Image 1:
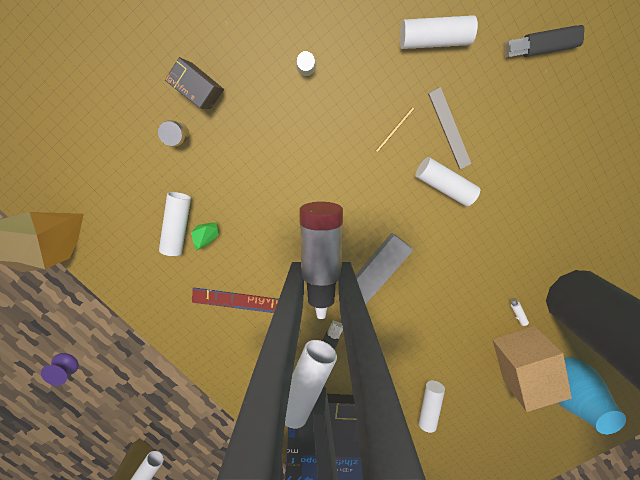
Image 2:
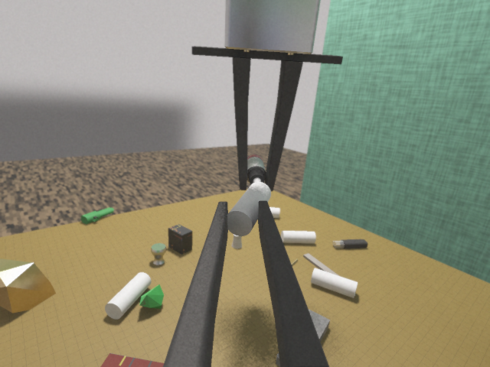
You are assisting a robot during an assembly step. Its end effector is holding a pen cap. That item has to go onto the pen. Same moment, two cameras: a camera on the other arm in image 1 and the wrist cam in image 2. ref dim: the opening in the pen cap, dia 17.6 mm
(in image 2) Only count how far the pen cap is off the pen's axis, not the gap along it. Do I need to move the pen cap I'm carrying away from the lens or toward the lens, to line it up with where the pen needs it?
I need to move it away from the lens.
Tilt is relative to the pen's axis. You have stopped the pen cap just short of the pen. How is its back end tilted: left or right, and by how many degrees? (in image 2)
Left, 20°
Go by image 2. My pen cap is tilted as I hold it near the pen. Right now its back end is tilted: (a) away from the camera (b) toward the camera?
b
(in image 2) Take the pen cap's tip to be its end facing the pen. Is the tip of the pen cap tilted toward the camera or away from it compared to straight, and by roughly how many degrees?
Away from the camera, 4°
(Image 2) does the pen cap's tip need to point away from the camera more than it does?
no
